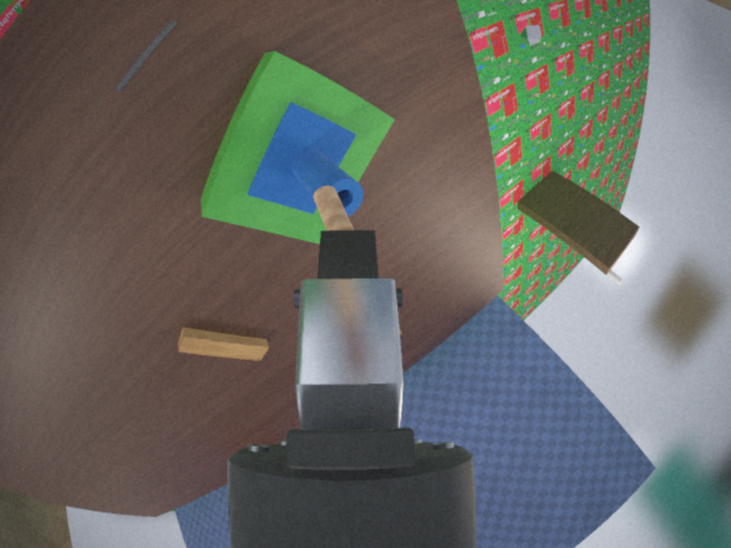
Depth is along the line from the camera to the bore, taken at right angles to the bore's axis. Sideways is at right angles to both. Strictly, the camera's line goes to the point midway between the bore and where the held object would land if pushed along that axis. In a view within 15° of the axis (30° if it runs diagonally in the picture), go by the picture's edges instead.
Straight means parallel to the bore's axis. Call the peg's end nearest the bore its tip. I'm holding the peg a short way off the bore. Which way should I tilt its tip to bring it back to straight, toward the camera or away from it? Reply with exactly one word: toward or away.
away
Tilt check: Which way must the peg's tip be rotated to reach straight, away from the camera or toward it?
The tip must be rotated 11° away from the camera.
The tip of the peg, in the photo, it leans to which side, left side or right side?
right
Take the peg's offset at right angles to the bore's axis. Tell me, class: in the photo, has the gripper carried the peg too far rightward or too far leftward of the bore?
It has carried it too far leftward.
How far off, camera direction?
17.1 mm too close to the camera.
